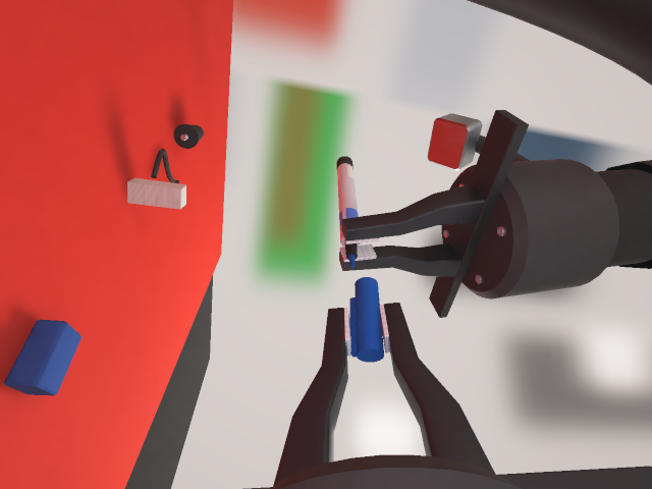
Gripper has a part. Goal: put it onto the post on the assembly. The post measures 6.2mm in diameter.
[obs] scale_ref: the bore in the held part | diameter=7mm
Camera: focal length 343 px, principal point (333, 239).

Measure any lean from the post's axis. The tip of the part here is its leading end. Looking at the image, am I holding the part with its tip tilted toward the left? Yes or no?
No
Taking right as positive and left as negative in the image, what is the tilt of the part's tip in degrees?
2°
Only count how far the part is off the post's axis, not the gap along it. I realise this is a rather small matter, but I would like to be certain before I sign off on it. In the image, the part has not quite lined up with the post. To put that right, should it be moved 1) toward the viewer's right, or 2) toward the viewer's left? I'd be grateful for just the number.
2
